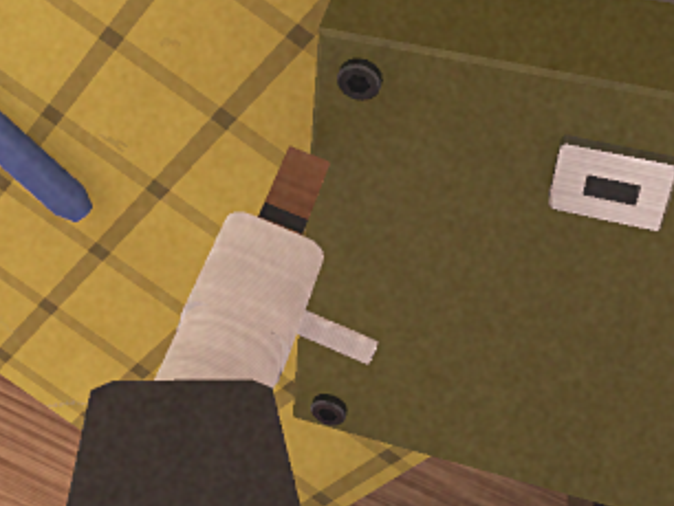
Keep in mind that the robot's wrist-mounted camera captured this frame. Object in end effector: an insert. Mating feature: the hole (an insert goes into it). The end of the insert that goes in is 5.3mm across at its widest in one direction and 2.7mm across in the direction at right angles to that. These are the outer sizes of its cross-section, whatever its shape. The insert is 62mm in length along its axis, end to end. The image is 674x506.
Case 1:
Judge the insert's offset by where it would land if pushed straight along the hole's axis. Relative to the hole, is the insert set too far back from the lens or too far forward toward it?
Too far back from the lens, 5.7 mm.
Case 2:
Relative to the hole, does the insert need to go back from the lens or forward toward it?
Forward toward the lens, 5.7 mm.
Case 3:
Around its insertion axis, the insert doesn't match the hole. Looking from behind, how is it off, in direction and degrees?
Clockwise by 12°
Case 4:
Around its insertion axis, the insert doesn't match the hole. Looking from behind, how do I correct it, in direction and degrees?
Counter-clockwise by 12°
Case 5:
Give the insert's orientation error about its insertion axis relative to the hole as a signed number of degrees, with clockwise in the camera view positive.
12°
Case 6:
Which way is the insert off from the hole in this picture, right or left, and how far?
Left, 34.5 mm
